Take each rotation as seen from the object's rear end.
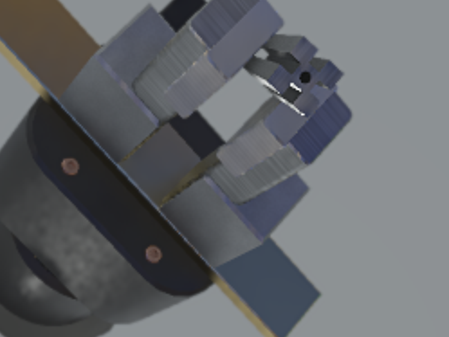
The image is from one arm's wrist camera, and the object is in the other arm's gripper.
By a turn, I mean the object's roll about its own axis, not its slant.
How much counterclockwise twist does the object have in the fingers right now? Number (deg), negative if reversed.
-7
